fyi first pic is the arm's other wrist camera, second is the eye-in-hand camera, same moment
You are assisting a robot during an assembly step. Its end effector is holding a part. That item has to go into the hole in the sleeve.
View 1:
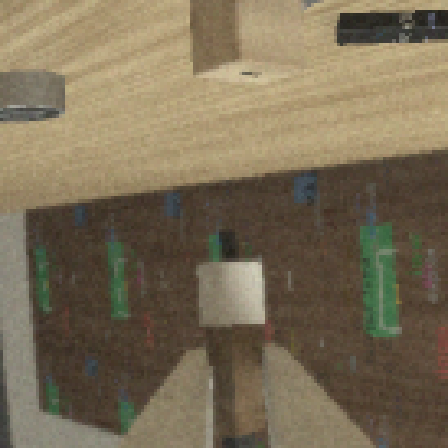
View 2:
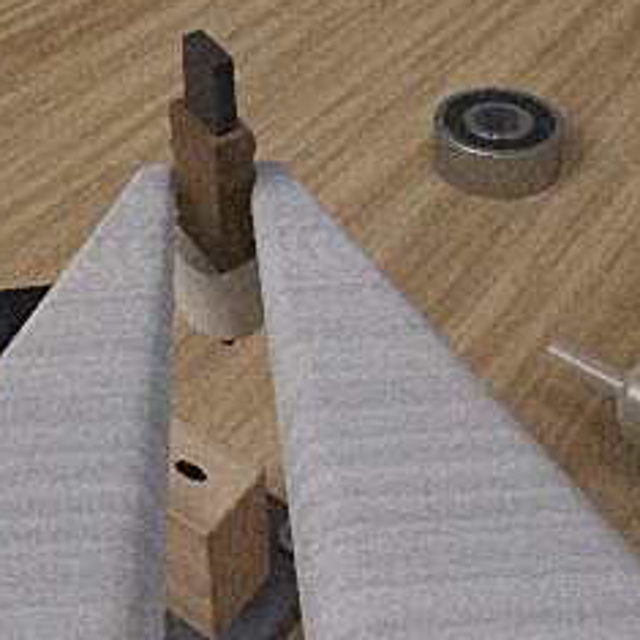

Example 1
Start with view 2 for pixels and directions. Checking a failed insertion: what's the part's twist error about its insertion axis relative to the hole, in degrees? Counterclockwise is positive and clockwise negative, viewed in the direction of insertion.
-20°
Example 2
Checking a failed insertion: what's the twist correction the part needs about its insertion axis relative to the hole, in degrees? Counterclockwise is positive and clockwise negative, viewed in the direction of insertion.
20°
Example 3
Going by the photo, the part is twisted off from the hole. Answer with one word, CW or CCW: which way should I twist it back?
CCW
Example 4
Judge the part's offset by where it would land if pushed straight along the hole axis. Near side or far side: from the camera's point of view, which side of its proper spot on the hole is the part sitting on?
Near side
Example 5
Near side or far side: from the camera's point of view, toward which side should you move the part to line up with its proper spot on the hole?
Far side
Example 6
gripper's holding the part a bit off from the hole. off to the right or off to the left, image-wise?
to the right
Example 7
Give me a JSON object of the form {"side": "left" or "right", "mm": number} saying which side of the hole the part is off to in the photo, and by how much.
{"side": "right", "mm": 6}
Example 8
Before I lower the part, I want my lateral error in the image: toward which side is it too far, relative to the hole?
The right.
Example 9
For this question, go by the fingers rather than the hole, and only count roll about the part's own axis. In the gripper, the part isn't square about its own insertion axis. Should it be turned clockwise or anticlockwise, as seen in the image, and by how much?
clockwise, 30°
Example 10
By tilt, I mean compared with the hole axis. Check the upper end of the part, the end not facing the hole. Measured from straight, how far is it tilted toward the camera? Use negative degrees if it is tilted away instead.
7°
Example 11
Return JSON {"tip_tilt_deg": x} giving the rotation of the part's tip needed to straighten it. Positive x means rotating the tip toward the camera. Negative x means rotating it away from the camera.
{"tip_tilt_deg": 7}
